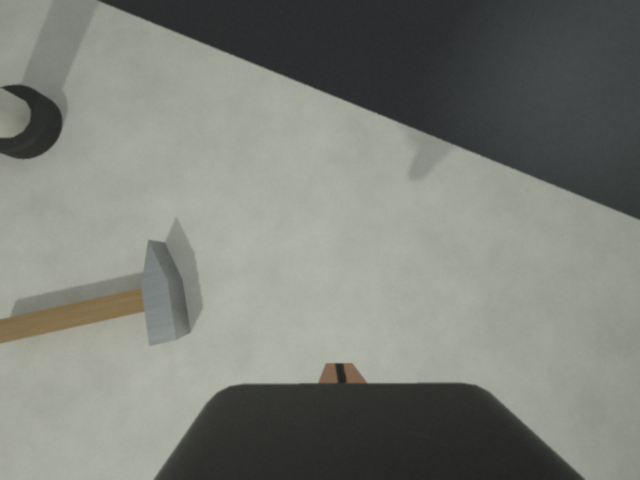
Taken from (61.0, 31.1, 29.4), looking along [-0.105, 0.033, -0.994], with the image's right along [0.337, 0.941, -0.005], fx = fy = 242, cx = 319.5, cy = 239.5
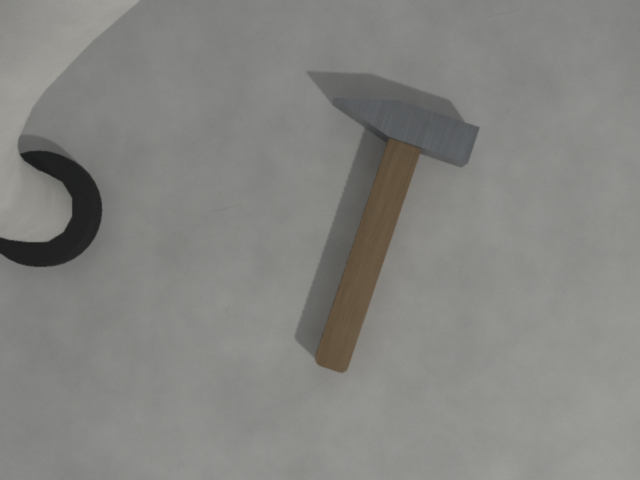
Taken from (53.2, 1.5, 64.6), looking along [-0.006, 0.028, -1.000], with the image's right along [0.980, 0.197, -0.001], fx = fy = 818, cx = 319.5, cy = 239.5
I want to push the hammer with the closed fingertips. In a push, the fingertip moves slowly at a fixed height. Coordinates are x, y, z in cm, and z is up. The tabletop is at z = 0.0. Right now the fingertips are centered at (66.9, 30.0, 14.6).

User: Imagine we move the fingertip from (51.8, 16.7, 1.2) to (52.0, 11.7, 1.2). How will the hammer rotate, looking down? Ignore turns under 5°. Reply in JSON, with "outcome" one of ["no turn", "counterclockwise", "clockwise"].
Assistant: {"outcome": "counterclockwise"}
